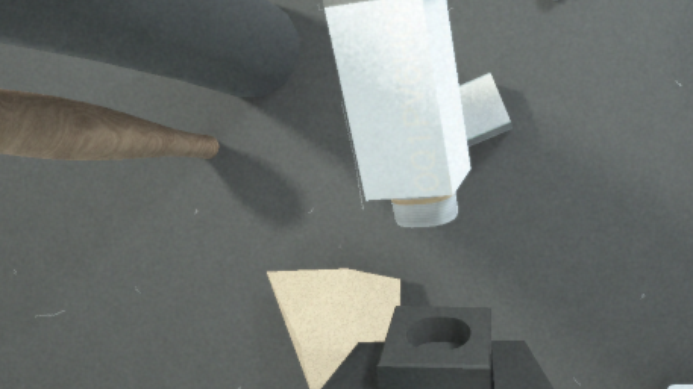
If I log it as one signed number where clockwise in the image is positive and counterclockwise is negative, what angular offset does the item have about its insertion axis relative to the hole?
9°
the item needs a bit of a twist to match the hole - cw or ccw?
ccw
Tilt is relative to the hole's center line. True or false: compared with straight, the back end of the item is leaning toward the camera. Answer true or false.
false
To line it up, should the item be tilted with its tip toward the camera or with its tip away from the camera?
Tilt it 4° with its tip away from the camera.
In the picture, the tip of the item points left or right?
right
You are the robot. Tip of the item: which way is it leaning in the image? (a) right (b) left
a
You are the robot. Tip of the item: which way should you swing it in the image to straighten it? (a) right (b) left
b
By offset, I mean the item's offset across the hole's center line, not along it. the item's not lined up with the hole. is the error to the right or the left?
to the left
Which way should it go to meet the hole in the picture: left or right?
Right
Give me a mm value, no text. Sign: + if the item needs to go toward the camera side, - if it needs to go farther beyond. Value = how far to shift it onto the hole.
-1.7
